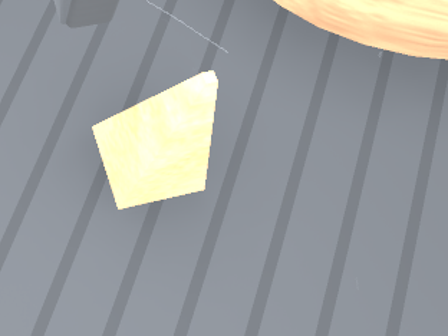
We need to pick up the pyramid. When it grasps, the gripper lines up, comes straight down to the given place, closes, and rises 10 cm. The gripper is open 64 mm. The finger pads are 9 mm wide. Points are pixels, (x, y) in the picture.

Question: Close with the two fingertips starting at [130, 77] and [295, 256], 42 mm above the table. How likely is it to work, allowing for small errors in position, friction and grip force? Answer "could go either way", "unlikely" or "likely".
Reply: could go either way
